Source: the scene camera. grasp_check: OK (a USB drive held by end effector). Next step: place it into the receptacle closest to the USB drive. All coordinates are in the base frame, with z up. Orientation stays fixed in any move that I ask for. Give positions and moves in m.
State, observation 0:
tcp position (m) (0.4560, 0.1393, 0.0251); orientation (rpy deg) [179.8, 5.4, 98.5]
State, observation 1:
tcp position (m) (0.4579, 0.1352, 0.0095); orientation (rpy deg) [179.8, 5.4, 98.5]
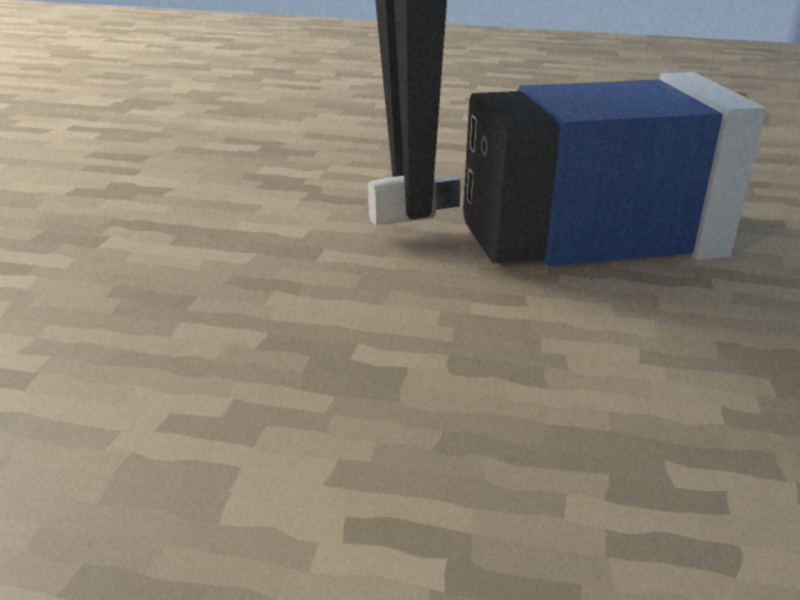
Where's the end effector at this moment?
(0.4579, 0.1352, 0.0095)
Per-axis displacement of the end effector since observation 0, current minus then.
(0.0019, -0.0041, -0.0156)
